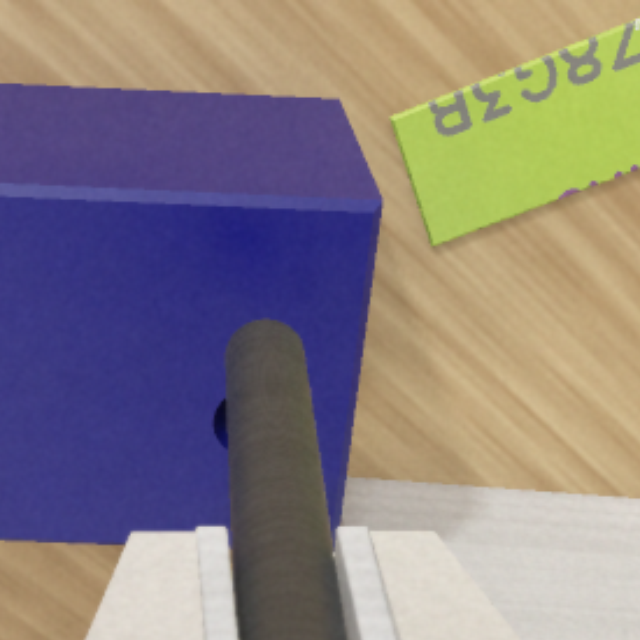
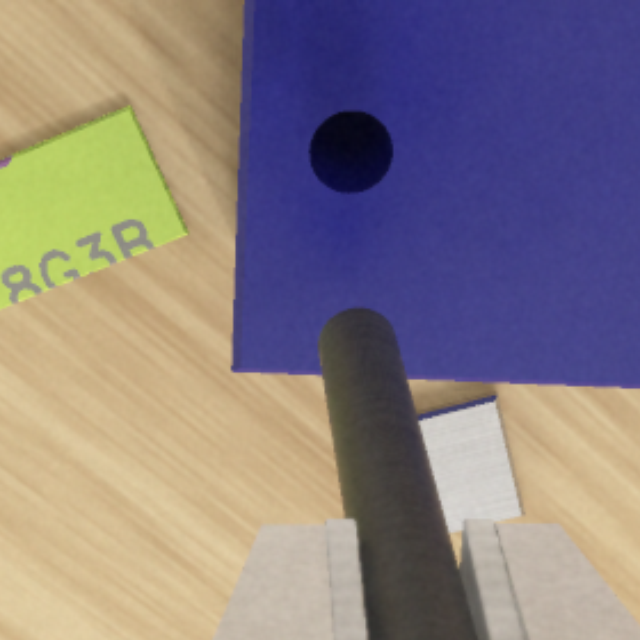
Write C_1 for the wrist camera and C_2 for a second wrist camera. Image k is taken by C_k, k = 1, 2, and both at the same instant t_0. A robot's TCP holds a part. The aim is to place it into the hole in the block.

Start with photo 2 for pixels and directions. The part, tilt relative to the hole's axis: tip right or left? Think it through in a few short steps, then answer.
Tip at [357, 344]
30 mm back along its center line: [391, 506]
If it were straight, that would be at [377, 506]
The difference has a component of 13.8 px right
At about 13.39 px/mm, that's 13.8 / 13.39 = 1.0 mm
Its rear end leans asin(1.0 / 30) = 2° that way, so its tip points left
Answer: Left

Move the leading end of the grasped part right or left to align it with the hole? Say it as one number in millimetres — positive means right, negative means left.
+2.0

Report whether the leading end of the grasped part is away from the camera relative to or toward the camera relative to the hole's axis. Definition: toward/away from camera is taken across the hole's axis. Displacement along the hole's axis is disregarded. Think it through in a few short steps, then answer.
Photo 2: tip at [357, 344], hole at [351, 152]
Photo 1: tip at [264, 356], hole at [251, 422]
Let g be the gap along the axis, d the offset away from photo 2's camera, and s the offset to the right in photo 2
s ≈ -2.0 mm
In photo 2 it looks 16.9 mm out along the axis: 0.29 g + 0.96 d + 0.02 s = 16.9
In photo 1 it looks -5.8 mm out along the axis: 0.45 g - 0.89 d = -5.8
Solving: g = 13.8 mm, d = 13.5 mm
Answer: Away
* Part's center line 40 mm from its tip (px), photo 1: [286, 595]
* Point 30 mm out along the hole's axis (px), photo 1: [274, 577]
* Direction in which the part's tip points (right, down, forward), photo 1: [0.03, -0.52, 0.85]
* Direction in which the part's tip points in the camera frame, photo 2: [-0.04, -0.52, 0.85]
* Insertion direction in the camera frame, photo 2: [0.00, -0.52, 0.85]
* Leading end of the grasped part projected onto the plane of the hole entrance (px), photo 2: [349, 287]
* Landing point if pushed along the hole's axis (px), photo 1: [254, 298]

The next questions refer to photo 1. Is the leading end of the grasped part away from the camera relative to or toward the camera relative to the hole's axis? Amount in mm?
Toward, 13.5 mm

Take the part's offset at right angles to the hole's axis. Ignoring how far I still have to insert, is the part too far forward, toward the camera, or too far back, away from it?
It's too far forward.

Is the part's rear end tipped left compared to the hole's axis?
Yes

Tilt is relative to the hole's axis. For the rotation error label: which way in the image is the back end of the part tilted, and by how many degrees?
Left, 2°
